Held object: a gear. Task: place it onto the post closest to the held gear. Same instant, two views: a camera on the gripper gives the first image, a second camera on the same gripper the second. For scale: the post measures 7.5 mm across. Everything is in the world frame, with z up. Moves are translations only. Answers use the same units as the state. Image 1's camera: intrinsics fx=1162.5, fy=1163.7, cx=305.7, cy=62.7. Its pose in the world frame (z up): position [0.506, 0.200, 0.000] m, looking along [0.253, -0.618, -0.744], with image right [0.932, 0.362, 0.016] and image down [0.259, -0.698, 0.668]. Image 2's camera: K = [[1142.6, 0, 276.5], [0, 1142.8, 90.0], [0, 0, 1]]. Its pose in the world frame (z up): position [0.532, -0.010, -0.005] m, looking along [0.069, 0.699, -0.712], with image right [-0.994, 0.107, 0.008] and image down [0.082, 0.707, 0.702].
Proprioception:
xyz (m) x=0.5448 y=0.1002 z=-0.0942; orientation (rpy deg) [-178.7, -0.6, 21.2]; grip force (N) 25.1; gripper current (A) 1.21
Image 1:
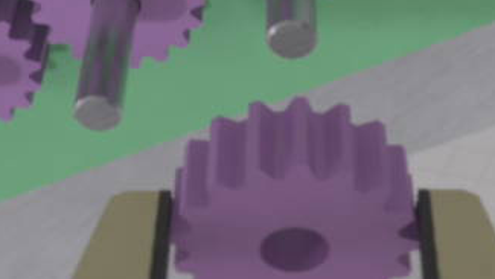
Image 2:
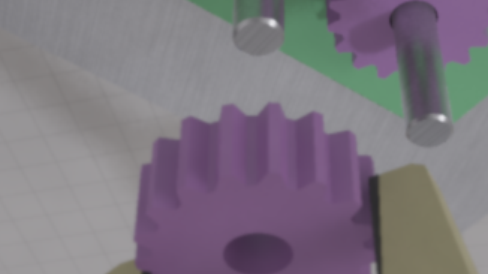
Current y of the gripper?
0.1002 m
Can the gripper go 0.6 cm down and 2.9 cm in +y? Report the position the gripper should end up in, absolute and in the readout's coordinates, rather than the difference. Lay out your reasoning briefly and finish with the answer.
Now at x=0.5448 y=0.1002 z=-0.0942
Move by x=0.0000 y=0.0290 z=-0.0060
x: 0.5448 + 0.0000 = 0.5448
y: 0.1002 + 0.0290 = 0.1292
z: -0.0942 - 0.0060 = -0.1002
=> x=0.5448 y=0.1292 z=-0.1002
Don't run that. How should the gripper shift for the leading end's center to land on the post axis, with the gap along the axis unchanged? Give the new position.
x=0.5449 y=0.1000 z=-0.0942
